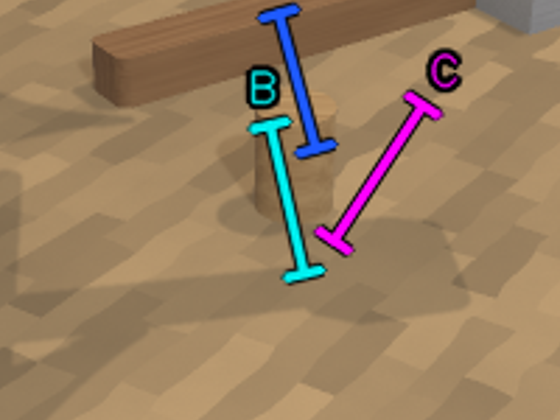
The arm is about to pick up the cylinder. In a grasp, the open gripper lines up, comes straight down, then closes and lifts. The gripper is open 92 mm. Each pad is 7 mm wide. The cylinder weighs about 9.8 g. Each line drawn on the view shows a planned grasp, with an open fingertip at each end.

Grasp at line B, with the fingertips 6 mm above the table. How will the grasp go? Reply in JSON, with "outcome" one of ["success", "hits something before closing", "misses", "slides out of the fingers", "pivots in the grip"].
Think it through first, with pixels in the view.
Open fingertips: (270, 125) and (304, 273)
Way in: clear.
The fingers overlap it by 28 mm from their tips.
Width at the pads: 24 mm
Once gripped, the pads press on it head-on.
Weight: about 9.8 g
Center of mass: (294, 155), 3 mm horizontally from the middle of where it's gripped
The pads can hold that.
Answer: {"outcome": "success"}
